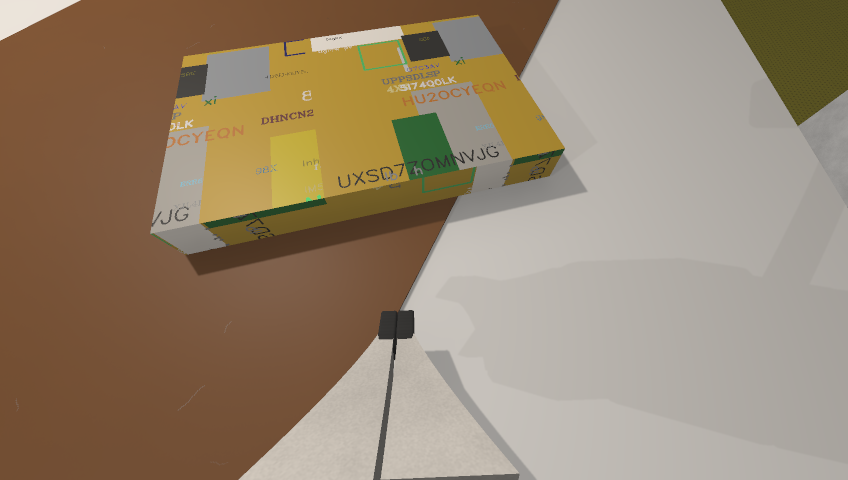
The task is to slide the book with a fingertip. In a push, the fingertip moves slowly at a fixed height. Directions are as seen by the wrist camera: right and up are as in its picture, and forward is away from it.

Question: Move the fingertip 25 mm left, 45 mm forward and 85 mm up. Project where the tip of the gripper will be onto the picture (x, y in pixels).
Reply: [362, 151]

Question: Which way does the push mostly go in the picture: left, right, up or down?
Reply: up

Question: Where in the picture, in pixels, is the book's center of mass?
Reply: [357, 113]

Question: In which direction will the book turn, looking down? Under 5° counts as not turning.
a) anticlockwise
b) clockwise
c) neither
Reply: c

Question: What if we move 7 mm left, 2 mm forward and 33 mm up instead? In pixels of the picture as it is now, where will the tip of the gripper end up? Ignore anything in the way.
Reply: [382, 241]

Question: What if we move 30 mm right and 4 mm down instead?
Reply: [468, 326]

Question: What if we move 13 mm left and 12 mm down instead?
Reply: [368, 345]

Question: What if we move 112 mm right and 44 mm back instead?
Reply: [776, 356]

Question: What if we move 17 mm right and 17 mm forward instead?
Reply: [435, 308]

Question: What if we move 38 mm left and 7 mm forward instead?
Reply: [315, 313]

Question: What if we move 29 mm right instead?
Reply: [464, 317]
